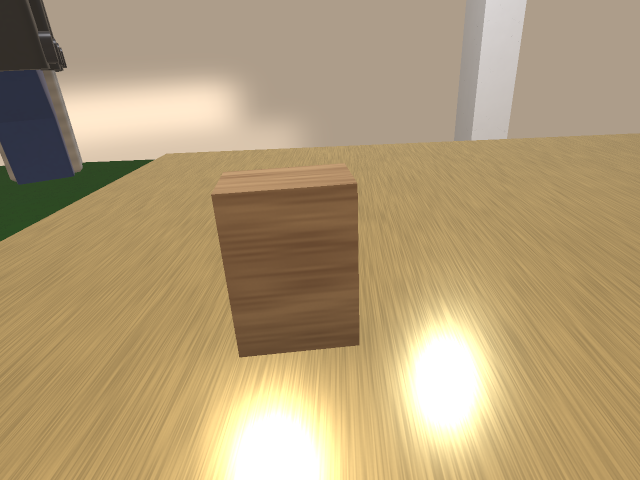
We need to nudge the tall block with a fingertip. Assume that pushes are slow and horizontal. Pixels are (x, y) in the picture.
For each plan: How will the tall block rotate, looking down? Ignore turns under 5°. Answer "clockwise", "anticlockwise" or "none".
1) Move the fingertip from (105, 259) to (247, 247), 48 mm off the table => anticlockwise
